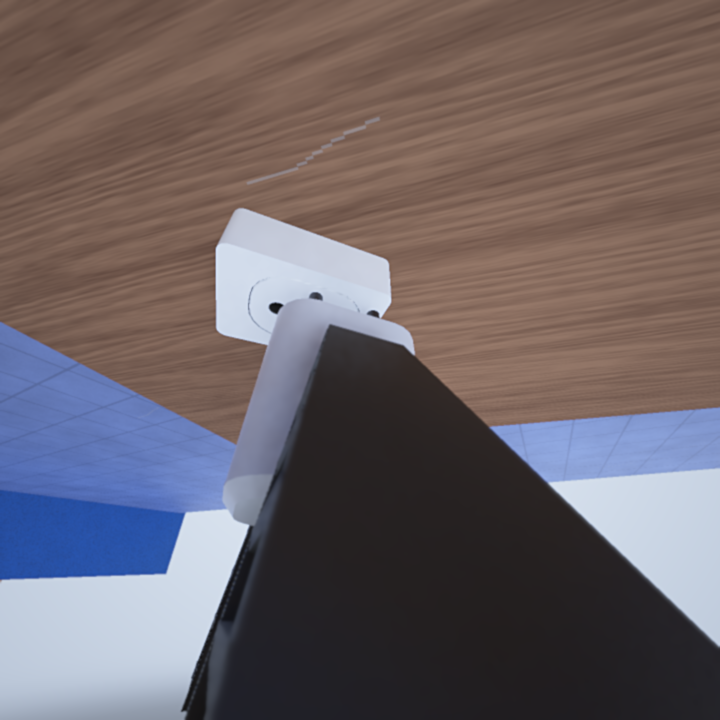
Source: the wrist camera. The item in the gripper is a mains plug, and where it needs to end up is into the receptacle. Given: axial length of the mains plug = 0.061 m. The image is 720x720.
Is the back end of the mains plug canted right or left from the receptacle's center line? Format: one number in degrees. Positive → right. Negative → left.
-1.3
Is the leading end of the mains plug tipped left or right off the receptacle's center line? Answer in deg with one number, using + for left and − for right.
-1.3
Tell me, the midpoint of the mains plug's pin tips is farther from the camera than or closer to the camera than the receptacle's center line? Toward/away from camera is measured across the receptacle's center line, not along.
Closer
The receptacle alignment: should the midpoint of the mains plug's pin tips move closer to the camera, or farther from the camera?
Farther
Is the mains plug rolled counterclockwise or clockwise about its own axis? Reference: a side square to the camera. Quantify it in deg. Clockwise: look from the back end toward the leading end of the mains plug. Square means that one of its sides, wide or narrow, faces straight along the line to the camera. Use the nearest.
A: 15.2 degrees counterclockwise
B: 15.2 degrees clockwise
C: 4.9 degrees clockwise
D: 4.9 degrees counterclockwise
B
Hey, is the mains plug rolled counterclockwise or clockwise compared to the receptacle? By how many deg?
0.9 degrees counterclockwise
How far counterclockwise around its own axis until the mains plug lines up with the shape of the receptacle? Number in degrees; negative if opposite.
-0.9
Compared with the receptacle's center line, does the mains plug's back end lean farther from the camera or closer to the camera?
Closer
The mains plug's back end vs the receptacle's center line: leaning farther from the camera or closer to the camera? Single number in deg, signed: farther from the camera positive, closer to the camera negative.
-6.0
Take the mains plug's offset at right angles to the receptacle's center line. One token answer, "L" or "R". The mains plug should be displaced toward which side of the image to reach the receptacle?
L
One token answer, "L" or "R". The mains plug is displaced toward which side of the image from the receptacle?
R
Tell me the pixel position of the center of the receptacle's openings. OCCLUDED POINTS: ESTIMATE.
(304, 315)
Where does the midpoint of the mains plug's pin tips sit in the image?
(345, 305)
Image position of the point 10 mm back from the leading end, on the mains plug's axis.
(343, 327)
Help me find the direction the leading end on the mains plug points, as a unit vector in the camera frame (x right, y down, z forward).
[0.01, -0.75, 0.66]
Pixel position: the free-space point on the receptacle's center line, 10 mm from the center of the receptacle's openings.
(301, 338)
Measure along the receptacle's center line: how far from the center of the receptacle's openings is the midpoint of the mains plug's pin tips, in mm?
5 mm
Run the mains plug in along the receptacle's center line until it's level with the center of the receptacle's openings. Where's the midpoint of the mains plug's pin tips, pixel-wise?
(346, 295)
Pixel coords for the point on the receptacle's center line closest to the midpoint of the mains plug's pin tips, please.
(303, 325)
